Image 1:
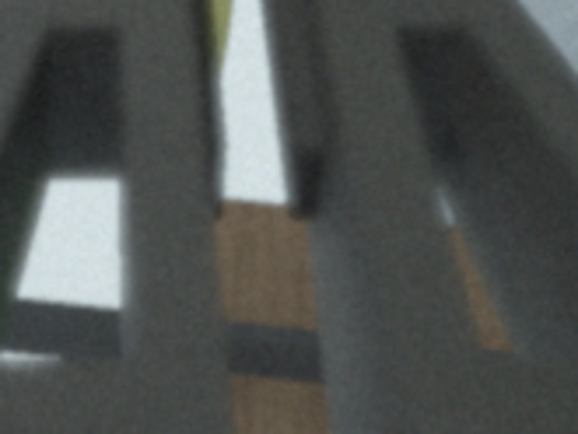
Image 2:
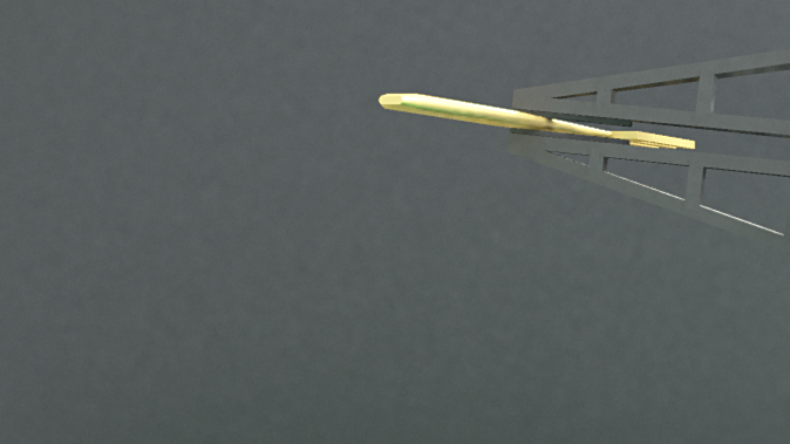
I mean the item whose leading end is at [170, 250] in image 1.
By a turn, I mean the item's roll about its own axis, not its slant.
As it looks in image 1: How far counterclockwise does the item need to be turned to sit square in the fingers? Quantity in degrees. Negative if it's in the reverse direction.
5
